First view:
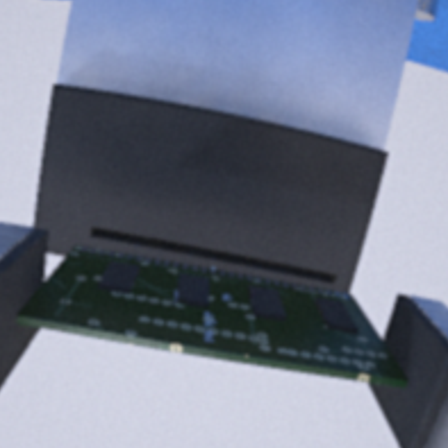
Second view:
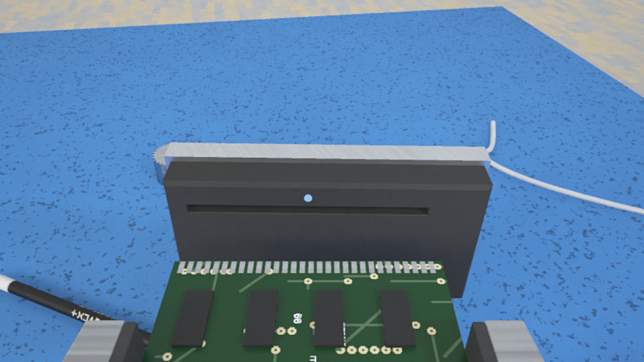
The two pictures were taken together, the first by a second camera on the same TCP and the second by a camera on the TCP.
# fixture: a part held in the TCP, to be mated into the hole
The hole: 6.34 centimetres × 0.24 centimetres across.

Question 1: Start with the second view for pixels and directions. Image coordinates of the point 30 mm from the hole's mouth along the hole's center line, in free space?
[305, 299]

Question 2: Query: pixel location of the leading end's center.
[308, 262]

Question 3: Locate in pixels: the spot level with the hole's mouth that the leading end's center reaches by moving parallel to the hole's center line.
[309, 213]

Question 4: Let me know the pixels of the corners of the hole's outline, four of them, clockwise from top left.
[187, 205], [427, 208], [426, 215], [189, 212]

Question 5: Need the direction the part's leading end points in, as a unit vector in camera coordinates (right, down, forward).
[0.00, -0.60, 0.80]

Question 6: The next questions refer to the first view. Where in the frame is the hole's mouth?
[215, 254]

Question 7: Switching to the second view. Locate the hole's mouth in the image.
[308, 210]

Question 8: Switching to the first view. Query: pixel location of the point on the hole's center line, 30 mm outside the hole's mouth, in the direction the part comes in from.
[217, 297]

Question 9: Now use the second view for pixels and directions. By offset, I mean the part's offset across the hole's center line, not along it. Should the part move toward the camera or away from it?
toward

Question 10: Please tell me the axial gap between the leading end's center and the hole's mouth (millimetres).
17.8 mm

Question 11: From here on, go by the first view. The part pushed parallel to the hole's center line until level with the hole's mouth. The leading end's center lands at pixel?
[214, 249]

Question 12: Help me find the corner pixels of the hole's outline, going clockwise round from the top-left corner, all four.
[92, 226], [335, 274], [333, 283], [91, 236]

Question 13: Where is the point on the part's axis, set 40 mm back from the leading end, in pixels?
[218, 355]

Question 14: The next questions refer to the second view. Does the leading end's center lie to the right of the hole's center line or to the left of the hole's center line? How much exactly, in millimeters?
Right, 0.4 mm

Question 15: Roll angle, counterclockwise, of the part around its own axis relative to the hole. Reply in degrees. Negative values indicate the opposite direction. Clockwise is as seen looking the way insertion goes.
+1

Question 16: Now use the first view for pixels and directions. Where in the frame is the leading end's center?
[215, 272]

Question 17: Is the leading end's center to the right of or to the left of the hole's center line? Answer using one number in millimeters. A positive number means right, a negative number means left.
-0.1

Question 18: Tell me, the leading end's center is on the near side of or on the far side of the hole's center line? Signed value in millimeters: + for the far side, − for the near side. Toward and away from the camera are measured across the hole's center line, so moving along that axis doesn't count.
-1.3

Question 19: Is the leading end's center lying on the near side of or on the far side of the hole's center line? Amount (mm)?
Near side, 1.3 mm
